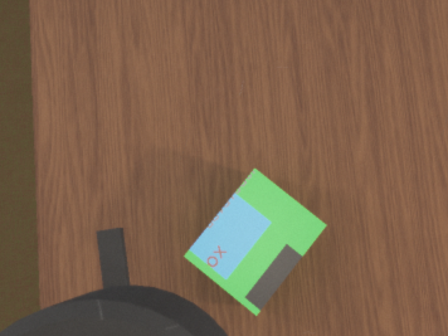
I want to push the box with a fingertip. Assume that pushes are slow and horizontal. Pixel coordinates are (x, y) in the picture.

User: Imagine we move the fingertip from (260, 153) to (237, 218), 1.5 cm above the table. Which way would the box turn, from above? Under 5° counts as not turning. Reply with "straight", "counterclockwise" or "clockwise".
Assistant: counterclockwise

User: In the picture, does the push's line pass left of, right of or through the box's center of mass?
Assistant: Left of it

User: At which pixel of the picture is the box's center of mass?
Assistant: (255, 240)
